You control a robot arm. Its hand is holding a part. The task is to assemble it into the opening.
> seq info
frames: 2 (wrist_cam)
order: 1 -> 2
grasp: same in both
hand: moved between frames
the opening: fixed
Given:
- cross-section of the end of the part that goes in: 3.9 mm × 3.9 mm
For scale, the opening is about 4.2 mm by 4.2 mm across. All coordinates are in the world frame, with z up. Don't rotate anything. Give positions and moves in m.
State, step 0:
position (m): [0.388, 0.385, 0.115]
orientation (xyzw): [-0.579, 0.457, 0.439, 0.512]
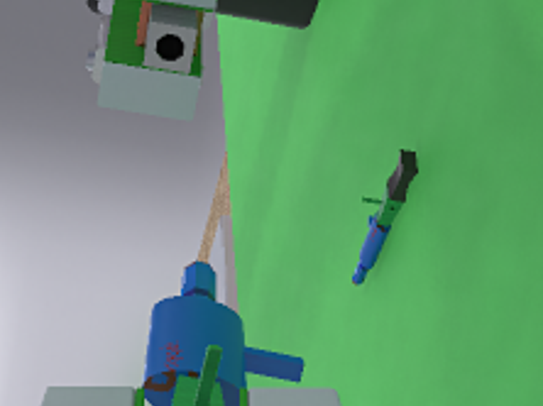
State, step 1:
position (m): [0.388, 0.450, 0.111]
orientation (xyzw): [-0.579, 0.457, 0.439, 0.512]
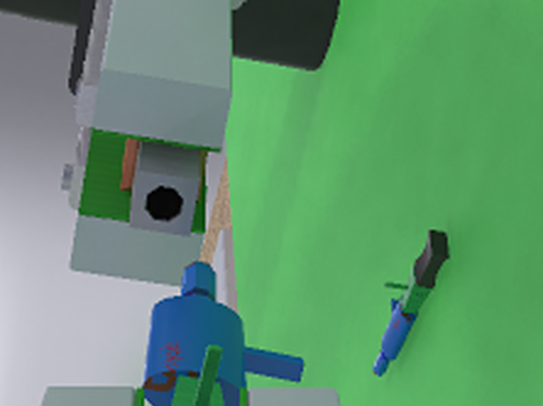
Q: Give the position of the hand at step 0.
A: [0.388, 0.385, 0.115]
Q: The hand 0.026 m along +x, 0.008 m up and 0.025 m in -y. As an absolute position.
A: [0.414, 0.425, 0.119]
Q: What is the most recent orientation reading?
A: [-0.579, 0.457, 0.439, 0.512]
